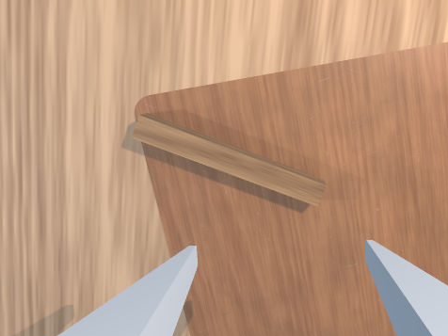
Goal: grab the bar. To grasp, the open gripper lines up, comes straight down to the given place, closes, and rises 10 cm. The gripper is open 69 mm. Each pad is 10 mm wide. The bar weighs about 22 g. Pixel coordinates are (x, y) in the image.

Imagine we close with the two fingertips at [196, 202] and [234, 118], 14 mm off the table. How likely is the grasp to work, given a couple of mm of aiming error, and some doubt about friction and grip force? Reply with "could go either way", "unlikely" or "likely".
could go either way
